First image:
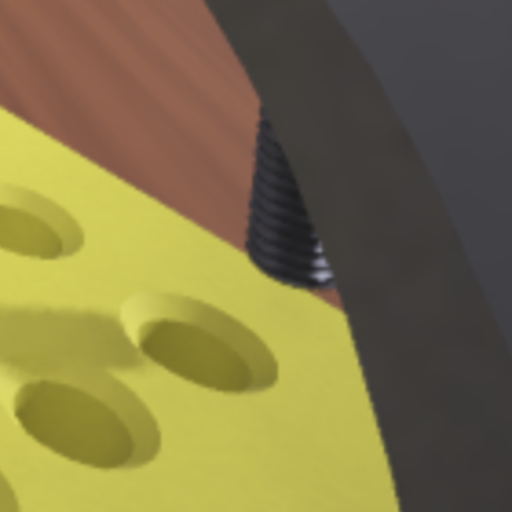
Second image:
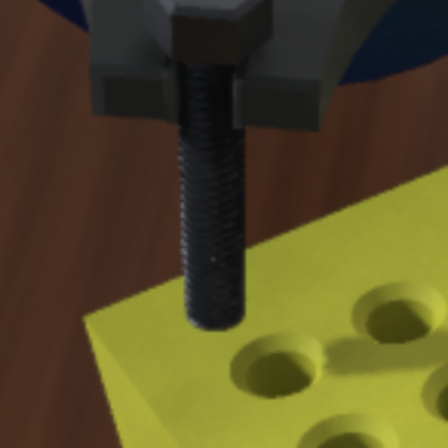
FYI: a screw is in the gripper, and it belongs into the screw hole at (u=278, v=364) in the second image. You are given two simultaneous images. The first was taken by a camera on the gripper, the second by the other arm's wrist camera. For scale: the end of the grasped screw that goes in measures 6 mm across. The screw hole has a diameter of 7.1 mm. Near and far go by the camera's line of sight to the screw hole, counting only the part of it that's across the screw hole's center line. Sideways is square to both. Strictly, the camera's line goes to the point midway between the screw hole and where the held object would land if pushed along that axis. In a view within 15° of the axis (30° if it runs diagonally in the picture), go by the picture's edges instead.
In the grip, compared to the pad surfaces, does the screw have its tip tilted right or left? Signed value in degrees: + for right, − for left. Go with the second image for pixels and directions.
0
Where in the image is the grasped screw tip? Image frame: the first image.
(295, 263)
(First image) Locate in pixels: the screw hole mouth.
(197, 340)
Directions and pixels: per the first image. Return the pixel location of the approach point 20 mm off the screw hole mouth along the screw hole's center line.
(270, 88)
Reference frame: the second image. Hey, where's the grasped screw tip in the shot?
(215, 313)
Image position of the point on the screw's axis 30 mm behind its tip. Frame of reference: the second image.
(210, 49)
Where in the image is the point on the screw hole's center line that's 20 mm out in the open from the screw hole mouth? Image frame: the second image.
(243, 203)
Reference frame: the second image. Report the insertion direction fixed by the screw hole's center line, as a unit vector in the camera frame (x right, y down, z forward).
[0.04, 0.71, 0.70]
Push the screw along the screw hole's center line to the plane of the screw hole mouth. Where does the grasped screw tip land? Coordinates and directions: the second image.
(228, 366)
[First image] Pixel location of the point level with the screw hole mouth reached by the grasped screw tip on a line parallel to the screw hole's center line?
(269, 346)
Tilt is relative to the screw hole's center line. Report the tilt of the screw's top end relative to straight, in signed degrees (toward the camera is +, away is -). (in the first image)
+6°
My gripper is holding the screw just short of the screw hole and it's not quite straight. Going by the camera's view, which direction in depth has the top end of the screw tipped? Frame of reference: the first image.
Toward the camera
